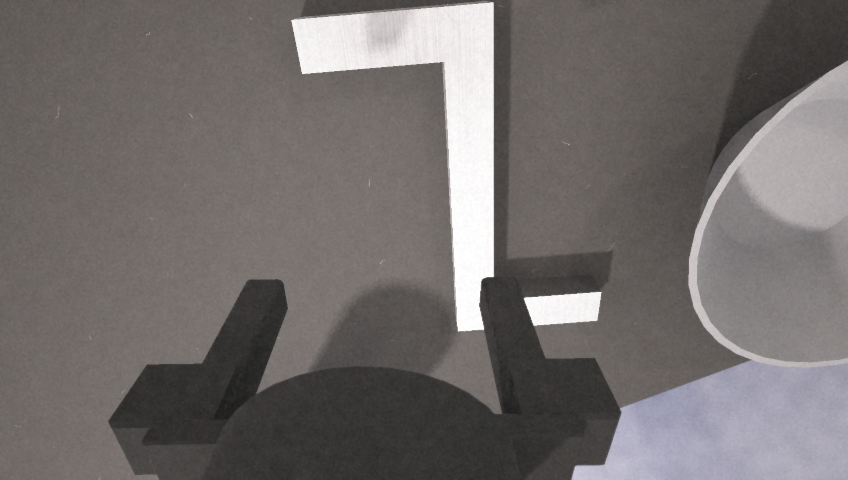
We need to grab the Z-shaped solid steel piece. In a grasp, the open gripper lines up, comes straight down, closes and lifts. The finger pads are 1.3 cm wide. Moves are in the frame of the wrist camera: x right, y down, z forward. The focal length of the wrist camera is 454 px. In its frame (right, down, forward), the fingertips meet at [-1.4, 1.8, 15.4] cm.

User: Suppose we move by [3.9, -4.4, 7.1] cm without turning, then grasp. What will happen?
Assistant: It's held firmly, and lifts cleanly.

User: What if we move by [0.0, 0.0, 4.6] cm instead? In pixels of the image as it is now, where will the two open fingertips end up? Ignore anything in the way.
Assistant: [318, 280] and [466, 279]

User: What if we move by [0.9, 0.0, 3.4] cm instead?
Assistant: [333, 283] and [491, 281]
